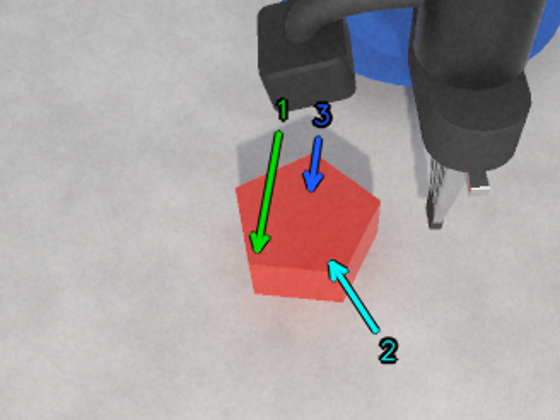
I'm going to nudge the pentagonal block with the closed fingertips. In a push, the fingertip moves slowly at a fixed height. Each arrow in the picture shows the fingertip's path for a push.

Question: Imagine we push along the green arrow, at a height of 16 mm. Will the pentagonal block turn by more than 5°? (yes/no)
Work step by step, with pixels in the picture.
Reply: The push goes from (278, 133) to (257, 249).
In the picture, it goes mostly down.
The center of mass is at (305, 230).
The push's line passes left of the center of mass.
Pushing down, left of the center of mass, turns it counterclockwise.
Answer: yes
